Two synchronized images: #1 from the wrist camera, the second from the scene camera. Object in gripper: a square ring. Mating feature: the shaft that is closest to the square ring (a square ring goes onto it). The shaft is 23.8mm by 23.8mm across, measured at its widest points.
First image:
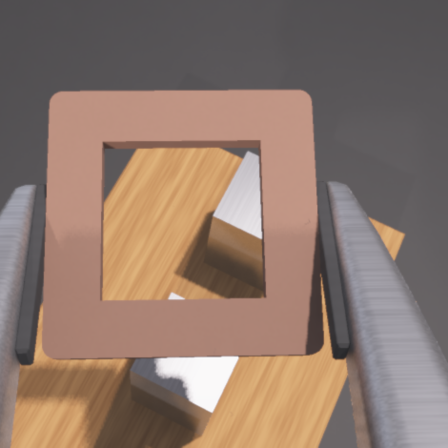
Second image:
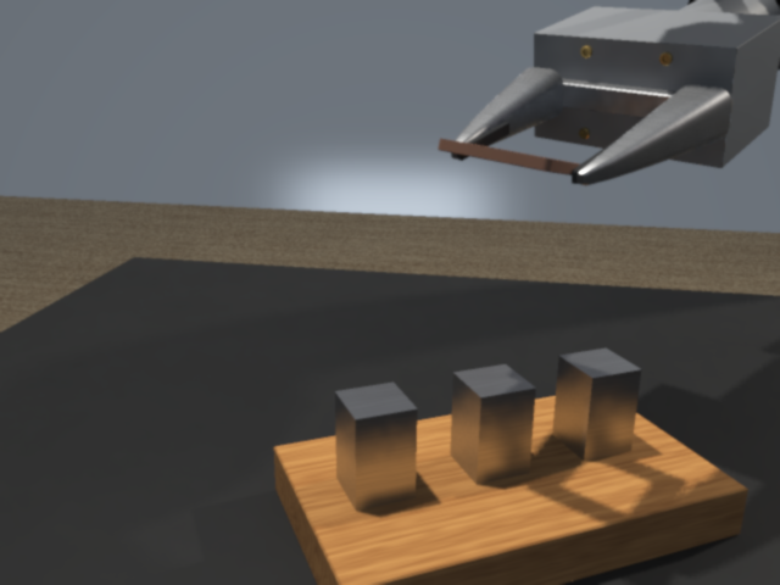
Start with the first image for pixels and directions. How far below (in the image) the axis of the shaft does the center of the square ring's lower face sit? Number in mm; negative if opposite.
0
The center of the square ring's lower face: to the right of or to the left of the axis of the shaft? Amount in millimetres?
left, 7 mm
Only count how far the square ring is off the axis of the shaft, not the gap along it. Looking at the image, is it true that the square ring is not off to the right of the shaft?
Yes
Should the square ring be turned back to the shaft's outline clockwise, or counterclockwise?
clockwise
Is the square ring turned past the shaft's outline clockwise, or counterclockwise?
counterclockwise
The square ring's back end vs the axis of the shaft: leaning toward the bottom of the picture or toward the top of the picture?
down
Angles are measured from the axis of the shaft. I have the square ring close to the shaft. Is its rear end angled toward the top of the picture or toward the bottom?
Bottom
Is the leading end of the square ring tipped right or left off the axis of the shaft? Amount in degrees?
right, 3°
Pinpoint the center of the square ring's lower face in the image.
(182, 223)
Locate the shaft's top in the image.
(191, 350)
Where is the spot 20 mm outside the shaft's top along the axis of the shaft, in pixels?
(196, 329)
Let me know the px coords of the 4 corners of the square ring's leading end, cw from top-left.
(53, 100), (307, 98), (320, 355), (45, 360)
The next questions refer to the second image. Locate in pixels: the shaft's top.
(493, 380)
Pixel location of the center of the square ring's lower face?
(522, 165)
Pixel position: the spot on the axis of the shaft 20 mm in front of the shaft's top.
(496, 332)
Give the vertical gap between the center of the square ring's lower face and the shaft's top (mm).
85 mm
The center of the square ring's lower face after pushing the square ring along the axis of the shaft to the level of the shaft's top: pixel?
(508, 384)
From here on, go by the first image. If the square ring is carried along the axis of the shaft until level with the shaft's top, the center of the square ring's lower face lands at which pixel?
(166, 351)
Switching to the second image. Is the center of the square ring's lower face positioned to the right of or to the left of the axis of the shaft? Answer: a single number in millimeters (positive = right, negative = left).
6
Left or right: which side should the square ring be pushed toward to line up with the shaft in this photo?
left
